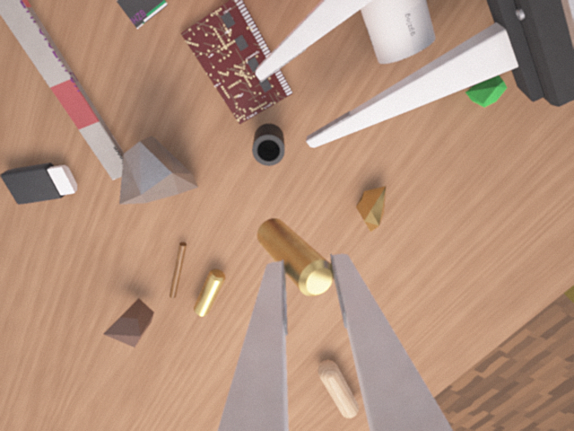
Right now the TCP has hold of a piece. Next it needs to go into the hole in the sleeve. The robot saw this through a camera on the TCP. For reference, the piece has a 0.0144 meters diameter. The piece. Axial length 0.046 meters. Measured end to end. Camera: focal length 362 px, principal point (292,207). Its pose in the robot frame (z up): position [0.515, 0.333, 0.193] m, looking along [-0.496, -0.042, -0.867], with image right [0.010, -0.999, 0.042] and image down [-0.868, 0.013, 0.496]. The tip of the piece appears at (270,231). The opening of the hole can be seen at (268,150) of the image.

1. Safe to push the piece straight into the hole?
Not yet. Swing the piece's rear end 22.3 degrees left and 9.9 degrees away from the camera, pivoting on its tip. Shift the piece 2 mm left and 9 mm towards the camera. Then guide it straight in.
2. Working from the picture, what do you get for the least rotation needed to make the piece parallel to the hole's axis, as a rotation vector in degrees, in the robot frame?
[-23, -8, 0]
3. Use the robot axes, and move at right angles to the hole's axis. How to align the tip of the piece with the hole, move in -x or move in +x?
+x
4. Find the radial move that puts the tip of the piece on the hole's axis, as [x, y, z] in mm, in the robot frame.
[8.8, 1.7, 0.0]
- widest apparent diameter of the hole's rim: 23 px
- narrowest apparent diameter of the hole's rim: 22 px
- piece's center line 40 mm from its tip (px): (311,273)
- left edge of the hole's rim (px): (256,150)
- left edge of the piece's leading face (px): (259,232)
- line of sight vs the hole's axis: 20.8 degrees
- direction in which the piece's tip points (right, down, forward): [-0.43, -0.32, 0.84]
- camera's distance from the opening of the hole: 23.3 cm
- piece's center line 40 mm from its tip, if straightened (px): (269,292)
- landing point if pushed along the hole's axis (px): (271,163)
